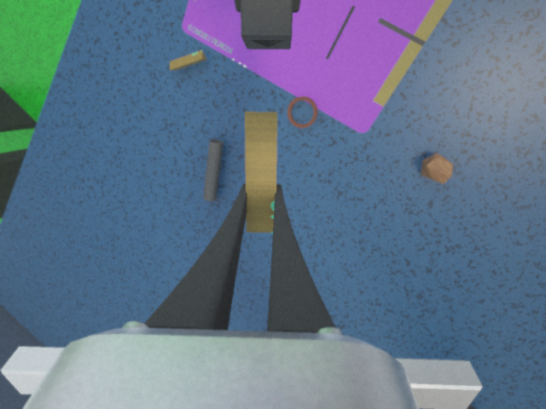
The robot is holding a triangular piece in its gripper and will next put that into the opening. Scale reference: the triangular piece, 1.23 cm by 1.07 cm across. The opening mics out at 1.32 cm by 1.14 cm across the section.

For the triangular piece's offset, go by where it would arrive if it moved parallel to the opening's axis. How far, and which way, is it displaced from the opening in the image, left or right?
2 mm left
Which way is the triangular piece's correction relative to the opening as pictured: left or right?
Right
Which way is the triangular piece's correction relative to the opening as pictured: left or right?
Right
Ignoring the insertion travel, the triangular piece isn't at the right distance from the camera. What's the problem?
It's too close to the camera.
